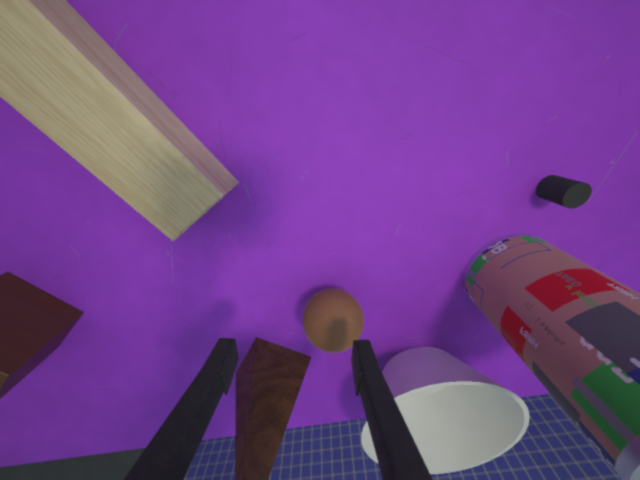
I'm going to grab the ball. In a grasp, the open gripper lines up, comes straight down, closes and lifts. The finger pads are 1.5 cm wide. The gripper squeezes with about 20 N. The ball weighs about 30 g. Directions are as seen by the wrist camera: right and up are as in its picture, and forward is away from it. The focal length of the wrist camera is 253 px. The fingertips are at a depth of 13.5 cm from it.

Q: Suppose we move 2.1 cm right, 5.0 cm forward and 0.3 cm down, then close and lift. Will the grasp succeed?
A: Yes

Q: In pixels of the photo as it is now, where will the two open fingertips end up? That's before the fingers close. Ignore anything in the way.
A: (288, 323) and (371, 324)

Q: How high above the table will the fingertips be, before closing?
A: 2.8 cm
